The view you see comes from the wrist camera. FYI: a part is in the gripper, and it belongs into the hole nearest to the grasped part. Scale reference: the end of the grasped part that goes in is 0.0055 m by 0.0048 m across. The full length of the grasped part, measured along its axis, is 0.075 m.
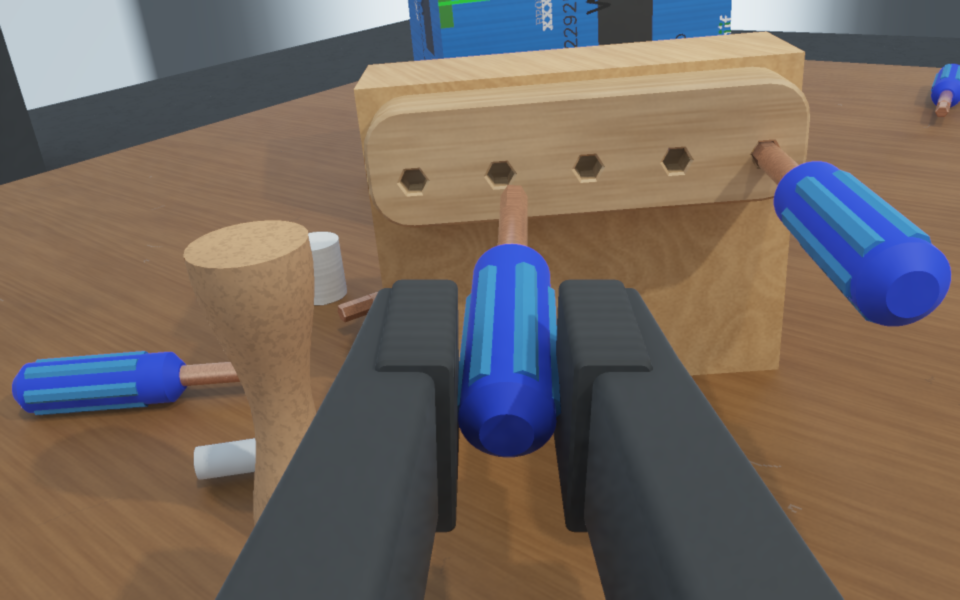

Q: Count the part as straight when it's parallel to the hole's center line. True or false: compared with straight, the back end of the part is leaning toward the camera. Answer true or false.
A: false
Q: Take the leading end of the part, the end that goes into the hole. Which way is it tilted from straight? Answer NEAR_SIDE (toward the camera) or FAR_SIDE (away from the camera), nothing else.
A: NEAR_SIDE
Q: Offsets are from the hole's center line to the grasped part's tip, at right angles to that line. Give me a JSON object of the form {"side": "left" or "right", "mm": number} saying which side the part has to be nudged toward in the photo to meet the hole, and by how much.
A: {"side": "left", "mm": 2}
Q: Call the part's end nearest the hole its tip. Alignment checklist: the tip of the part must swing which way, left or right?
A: left
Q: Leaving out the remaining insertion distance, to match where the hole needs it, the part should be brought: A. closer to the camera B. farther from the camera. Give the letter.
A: A
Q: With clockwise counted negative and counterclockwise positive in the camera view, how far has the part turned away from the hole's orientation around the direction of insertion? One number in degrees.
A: -5°
